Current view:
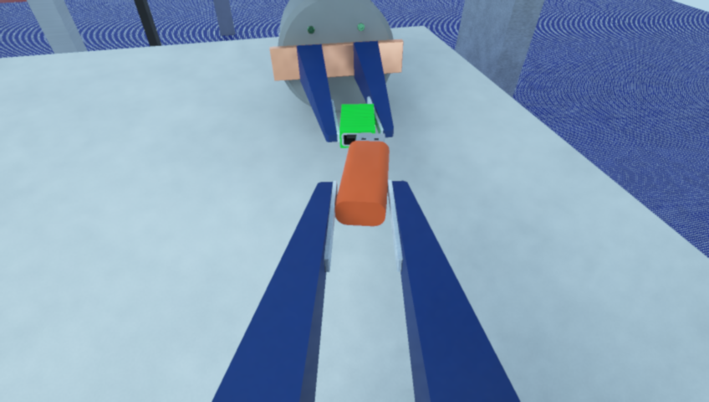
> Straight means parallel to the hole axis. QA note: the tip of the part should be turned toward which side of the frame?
Left

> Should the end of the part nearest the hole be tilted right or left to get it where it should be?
left

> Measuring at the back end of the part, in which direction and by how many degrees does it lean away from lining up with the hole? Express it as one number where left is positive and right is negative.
+5.1°

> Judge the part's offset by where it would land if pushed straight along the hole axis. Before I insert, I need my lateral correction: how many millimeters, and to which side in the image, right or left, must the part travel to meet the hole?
5.9 mm, left

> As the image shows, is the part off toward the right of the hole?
Yes

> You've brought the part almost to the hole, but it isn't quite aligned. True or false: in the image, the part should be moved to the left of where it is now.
True

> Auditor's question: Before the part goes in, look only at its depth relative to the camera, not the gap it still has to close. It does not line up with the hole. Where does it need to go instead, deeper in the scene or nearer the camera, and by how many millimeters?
Deeper in the scene, 3.5 mm

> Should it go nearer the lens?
No

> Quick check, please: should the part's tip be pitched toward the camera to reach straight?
Yes

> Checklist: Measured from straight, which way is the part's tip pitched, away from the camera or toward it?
The tip is pitched 2.3° away from the camera.

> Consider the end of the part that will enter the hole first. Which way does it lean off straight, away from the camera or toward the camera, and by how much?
Away from the camera, 2.3°
